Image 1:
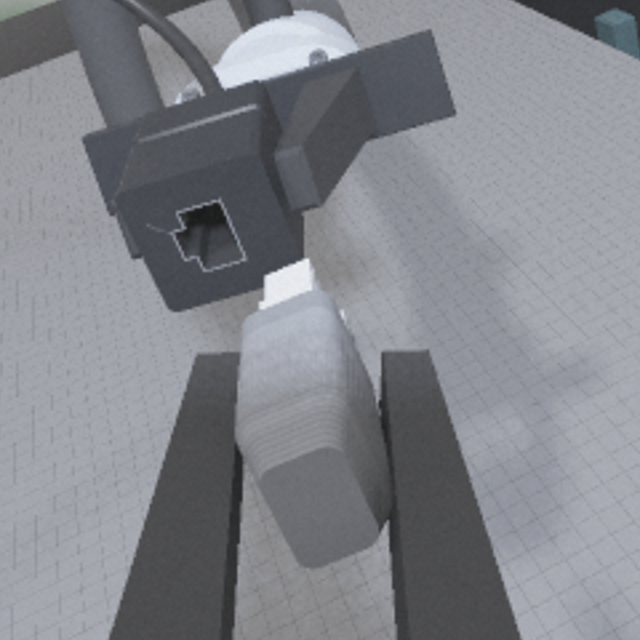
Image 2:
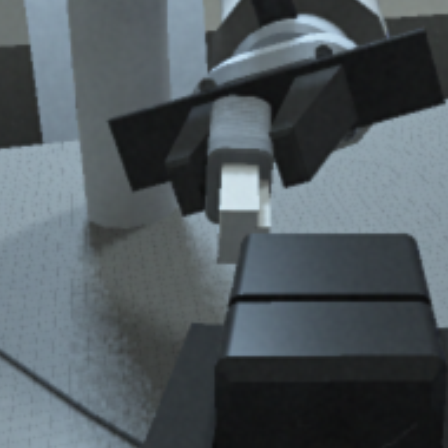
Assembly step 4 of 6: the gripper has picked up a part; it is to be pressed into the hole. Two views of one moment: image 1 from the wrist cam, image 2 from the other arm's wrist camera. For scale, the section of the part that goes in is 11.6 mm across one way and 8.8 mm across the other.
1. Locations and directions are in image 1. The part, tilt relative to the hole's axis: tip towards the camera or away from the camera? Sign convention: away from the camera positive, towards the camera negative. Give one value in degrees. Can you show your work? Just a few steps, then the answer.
Tip at (303,301)
30 mm back along its center line: (313,432)
If it were straight, that would be at (306,476)
The difference has a component of 39.8 px towards the camera
At about 6.77 px/mm, that's 39.8 / 6.77 = 5.9 mm
Its rear end leans asin(5.9 / 30) = 11° that way, so its tip points away from the camera
So: 11

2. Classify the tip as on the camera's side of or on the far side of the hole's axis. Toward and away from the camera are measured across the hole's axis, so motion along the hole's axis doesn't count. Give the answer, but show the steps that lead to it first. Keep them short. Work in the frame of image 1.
Image 1: tip at (303,301), hole at (212,236)
Image 2: tip at (237,238), hole at (328,312)
Let g be the gap along the axis, d the offset away from image 1's camera, and s the offset to the right in image 1
s ≈ 14.4 mm
In image 1 it looks 7.4 mm out along the axis: 0.57 g + 0.82 d - 0.07 s = 7.4
In image 2 it looks 12.8 mm out along the axis: 0.54 g - 0.79 d - 0.3 s = 12.8
Solving: g = 23.2 mm, d = -5.8 mm
So: camera's side

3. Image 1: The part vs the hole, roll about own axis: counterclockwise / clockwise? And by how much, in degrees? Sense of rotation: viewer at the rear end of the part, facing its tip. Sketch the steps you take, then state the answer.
Across its tip, its midline runs from (274,313) to (331,289)
Matched to the hole, that would run from (273,310) to (332,291)
So it's rolled about 4° counterclockwise
So: 4° counterclockwise

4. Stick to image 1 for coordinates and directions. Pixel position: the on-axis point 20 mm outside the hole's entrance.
(201,315)

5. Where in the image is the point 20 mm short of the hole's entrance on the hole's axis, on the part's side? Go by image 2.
(327,247)

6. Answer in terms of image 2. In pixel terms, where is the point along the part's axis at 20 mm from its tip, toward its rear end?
(239,175)

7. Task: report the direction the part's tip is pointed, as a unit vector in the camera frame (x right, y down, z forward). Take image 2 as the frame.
[0.13, 0.46, -0.88]

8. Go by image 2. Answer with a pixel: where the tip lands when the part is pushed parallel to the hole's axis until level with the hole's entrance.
(220,313)

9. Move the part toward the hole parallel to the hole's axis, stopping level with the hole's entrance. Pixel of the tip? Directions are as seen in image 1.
(301,210)
